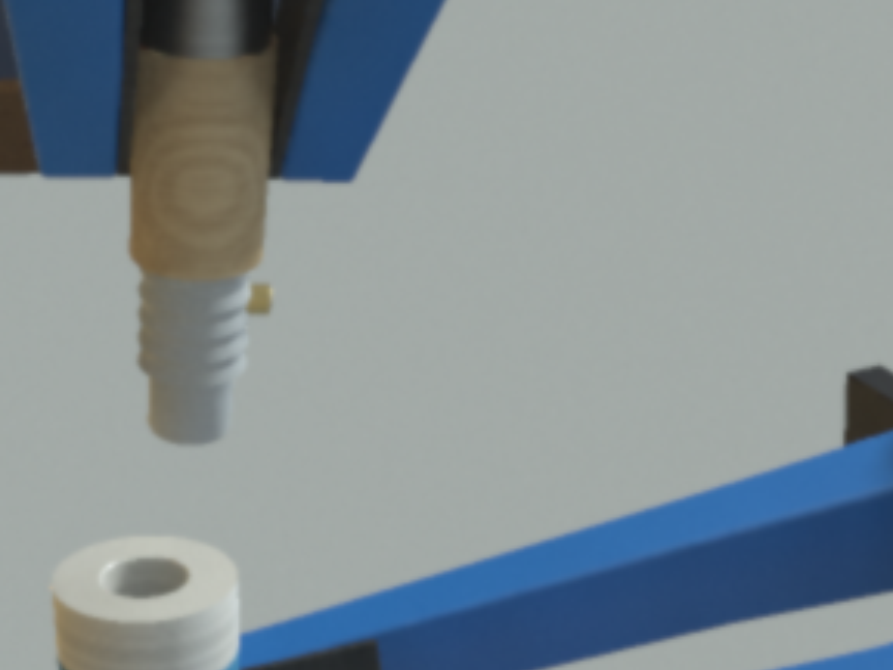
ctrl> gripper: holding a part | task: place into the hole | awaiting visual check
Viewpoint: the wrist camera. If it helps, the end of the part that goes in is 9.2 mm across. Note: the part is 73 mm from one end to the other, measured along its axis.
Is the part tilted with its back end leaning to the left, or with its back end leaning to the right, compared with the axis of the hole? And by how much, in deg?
right, 3°
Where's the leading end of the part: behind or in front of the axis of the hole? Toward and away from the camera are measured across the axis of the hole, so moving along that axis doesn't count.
behind
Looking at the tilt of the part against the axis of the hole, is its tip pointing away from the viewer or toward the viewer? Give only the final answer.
away
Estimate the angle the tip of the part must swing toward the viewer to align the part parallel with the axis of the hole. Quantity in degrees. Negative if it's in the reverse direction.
+9
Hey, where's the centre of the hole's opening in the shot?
(144, 576)
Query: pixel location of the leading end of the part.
(189, 425)
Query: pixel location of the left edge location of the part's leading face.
(149, 425)
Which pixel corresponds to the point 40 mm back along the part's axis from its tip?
(204, 51)
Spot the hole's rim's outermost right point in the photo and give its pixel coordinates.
(188, 574)
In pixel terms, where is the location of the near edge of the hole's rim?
(144, 597)
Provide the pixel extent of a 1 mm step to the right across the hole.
8.8
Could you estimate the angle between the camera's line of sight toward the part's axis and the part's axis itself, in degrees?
60°
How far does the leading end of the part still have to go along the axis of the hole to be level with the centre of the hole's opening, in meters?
0.0167 m
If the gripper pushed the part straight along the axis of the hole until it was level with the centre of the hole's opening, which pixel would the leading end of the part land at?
(193, 560)
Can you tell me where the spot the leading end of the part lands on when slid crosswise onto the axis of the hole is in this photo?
(137, 439)
